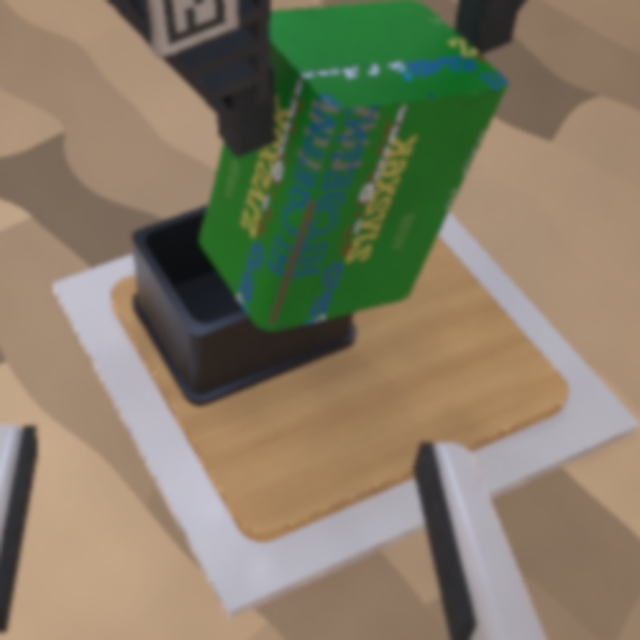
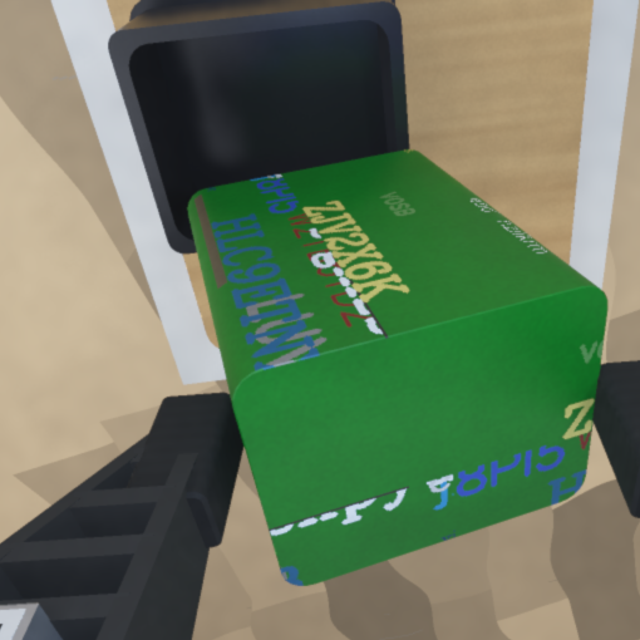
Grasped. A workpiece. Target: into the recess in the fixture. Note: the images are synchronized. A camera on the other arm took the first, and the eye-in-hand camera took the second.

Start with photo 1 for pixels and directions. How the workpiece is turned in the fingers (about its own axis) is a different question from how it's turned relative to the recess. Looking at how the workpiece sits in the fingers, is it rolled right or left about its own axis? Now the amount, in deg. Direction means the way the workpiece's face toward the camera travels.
Right, 0.1 degrees

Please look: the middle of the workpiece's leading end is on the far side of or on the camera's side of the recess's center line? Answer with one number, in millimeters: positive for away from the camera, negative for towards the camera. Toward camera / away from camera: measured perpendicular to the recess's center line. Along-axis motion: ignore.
-16.0

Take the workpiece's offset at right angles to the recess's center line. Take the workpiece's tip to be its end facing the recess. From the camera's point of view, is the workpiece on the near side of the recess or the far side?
The near side.

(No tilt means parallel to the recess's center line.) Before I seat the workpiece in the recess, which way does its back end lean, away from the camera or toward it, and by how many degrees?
Away from the camera, by 7.2 degrees.

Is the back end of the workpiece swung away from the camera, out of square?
Yes

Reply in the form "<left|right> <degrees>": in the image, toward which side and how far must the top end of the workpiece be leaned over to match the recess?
left 10.6

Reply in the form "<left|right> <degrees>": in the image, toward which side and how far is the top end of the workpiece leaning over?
right 10.6
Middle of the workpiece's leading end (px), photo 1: [304, 267]
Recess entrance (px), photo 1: [244, 251]
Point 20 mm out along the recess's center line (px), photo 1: [246, 200]
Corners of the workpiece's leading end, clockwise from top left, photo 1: [194, 235], [342, 209], [416, 298], [261, 334]
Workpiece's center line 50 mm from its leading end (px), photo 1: [360, 107]
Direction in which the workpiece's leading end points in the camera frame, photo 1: [-0.16, 0.63, 0.76]
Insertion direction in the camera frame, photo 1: [0.03, 0.56, 0.83]
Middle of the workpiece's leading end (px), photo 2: [323, 259]
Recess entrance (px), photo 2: [275, 139]
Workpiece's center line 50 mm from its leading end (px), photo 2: [401, 387]
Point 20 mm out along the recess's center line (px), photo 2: [271, 172]
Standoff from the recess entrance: 11.7 mm
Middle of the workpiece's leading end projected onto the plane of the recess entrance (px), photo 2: [322, 236]
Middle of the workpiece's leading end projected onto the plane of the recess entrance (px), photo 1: [301, 295]

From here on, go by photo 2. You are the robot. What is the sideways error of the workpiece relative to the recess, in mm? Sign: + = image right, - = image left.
+10.6 mm

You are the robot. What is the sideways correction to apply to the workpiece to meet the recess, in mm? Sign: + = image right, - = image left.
-10.6 mm
